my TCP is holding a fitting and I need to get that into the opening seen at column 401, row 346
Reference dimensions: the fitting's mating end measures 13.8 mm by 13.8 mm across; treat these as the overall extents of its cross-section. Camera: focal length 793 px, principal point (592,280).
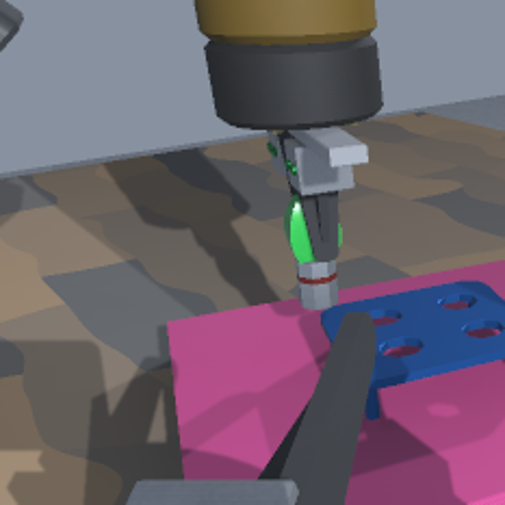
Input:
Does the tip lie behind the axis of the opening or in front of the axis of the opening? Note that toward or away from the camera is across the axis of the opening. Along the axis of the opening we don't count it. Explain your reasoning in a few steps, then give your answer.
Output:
Tip at (319,302), opening at (401,346)
Gap along the axis ≈ 3.3 mm
Pushed straight in, it lands at (320,310)
Its miss has a component of 46.4 px away from the viewer
Scale that way ≈ 1.12 px/mm
Offset = 46.4 / 1.12 = 41.4 mm
Final answer: Behind
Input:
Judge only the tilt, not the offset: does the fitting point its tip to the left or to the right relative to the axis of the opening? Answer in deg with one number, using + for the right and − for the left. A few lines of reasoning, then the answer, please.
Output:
Tip at (319,302)
10 mm back along its center line: (317,279)
If it were straight, that would be at (316,279)
The difference has a component of 1.2 px to the right
At about 2.69 px/mm, that's 1.2 / 2.69 = 0.4 mm
Its top leans asin(0.4 / 10) = 2° that way, so its tip points to the left
Final answer: -2
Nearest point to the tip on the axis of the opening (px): (400,338)
